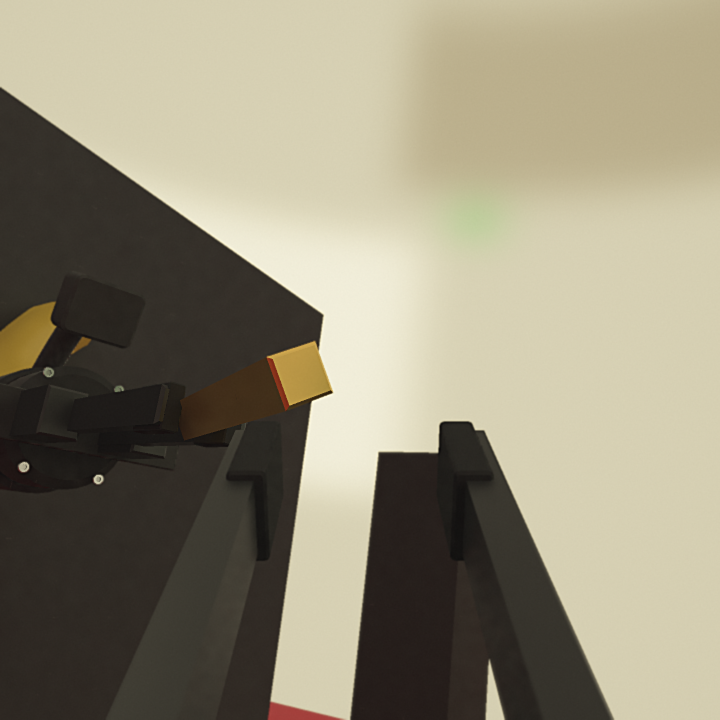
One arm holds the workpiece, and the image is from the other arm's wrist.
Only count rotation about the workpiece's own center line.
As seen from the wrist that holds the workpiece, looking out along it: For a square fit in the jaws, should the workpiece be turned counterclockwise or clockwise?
Counterclockwise
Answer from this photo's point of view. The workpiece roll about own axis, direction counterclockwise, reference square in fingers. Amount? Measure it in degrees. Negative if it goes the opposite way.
31
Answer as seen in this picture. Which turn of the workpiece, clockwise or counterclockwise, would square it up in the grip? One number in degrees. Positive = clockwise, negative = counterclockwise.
31
